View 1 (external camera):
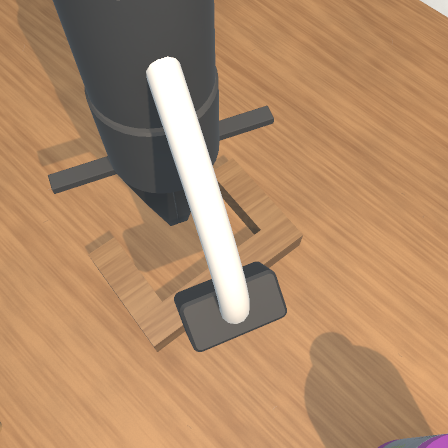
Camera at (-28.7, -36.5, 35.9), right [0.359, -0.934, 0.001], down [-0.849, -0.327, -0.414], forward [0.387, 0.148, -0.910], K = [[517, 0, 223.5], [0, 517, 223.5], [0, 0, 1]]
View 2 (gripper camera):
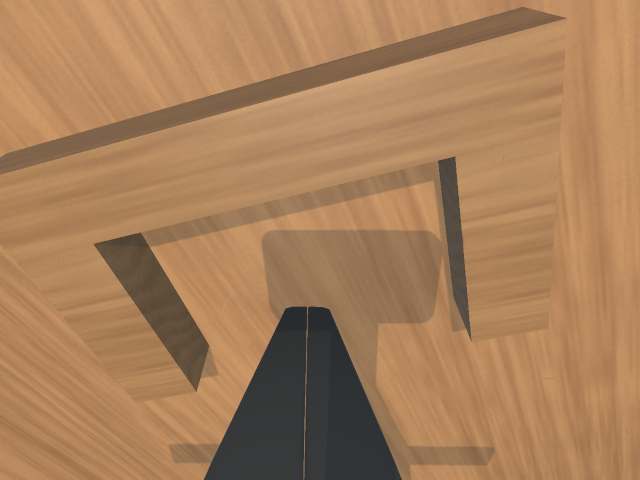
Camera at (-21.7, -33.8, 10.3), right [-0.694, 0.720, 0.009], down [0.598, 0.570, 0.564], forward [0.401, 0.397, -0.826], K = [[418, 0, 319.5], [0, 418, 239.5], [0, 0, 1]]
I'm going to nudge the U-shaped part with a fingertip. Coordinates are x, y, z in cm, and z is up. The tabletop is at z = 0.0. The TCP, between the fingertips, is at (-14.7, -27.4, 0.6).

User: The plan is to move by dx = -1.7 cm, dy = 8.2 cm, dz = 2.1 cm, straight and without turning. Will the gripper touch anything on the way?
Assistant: No

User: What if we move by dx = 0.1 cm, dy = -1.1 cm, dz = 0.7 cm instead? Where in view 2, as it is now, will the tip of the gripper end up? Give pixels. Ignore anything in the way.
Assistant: (277, 312)

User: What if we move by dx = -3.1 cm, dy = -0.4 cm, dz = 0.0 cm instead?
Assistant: (370, 248)

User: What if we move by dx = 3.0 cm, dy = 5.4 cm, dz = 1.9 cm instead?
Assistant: (361, 469)
